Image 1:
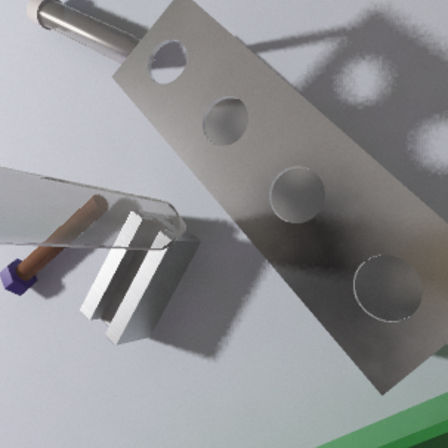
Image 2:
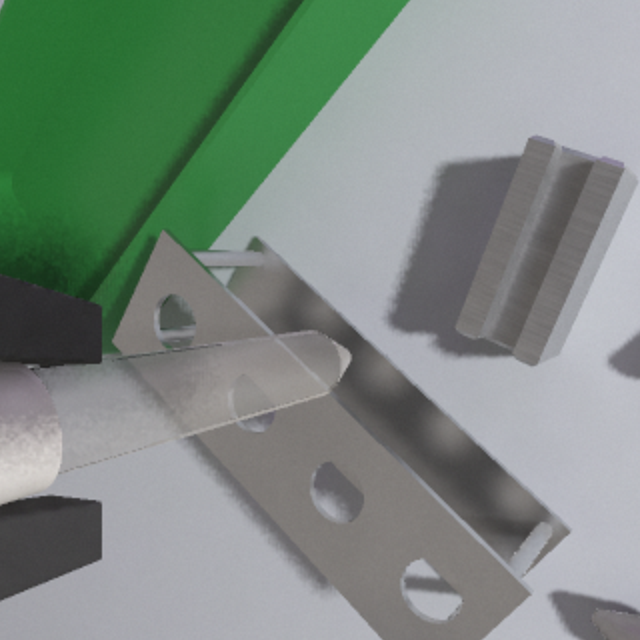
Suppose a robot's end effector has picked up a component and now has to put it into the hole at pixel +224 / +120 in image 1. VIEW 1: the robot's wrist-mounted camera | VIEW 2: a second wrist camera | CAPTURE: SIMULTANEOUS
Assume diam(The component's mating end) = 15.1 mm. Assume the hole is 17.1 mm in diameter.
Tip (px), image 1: (181, 228)
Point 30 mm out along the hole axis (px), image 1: (177, 93)
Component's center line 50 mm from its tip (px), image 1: (70, 214)
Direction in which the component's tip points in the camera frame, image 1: [0.49, 0.17, 0.85]
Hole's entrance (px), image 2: (336, 492)
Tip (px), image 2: (344, 357)
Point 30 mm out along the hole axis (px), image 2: (264, 532)
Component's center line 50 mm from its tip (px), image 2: (193, 389)
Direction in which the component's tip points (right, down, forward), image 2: [0.48, -0.17, 0.86]
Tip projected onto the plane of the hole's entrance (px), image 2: (355, 354)
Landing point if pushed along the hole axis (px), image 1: (189, 229)
